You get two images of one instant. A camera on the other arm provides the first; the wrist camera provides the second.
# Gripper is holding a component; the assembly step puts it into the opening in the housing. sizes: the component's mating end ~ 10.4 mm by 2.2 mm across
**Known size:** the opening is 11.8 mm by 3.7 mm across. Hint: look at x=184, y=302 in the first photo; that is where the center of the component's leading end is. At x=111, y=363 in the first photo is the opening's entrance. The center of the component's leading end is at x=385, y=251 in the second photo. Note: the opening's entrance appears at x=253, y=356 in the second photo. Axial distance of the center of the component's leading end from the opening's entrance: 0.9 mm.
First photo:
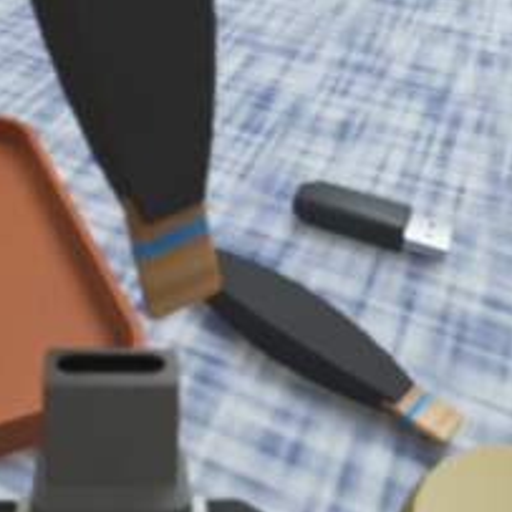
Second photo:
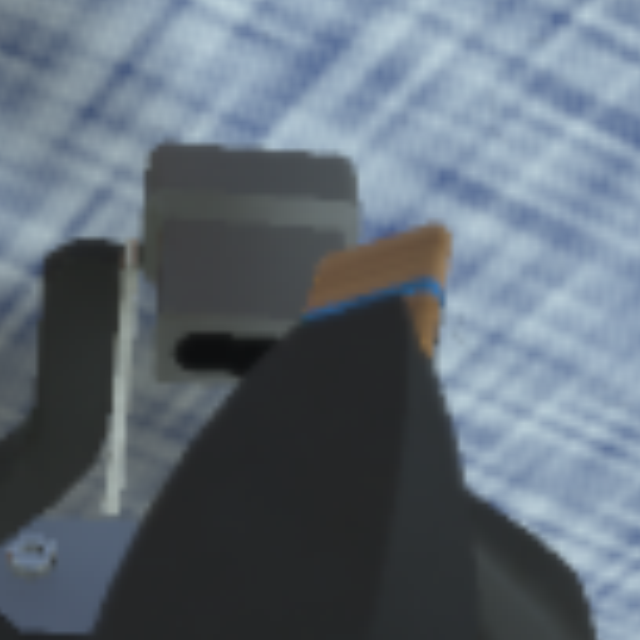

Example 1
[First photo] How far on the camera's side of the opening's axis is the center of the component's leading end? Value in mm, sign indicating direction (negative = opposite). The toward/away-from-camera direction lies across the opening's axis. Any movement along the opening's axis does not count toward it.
-11.0
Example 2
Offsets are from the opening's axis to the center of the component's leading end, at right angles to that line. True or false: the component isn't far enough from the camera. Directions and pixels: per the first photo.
False
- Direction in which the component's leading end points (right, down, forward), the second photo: [0.18, -0.36, 0.92]
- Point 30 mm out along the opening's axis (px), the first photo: x=110, y=94
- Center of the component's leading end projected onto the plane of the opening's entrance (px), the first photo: x=183, y=309
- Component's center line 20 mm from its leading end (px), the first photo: x=152, y=144
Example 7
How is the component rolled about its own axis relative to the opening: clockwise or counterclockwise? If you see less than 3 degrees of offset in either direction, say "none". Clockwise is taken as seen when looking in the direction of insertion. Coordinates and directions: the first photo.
Counterclockwise
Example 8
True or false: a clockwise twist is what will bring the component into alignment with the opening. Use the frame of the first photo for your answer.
True
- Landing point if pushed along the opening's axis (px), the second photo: x=384, y=244
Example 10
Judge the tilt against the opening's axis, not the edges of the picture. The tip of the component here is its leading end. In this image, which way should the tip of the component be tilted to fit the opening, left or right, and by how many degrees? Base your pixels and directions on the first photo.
Left, 11.6 degrees
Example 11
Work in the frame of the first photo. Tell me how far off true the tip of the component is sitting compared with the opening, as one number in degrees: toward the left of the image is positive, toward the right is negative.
-11.6°
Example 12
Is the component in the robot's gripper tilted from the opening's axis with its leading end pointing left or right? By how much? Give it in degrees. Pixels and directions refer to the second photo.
10.9 degrees right
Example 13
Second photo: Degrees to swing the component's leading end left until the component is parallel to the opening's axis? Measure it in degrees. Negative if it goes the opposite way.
10.9
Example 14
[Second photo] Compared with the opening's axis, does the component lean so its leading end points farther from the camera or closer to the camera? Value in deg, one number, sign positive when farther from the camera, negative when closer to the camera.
4.7
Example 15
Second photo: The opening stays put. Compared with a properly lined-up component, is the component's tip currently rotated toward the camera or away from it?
The tip is rotated 4.7° away from the camera.
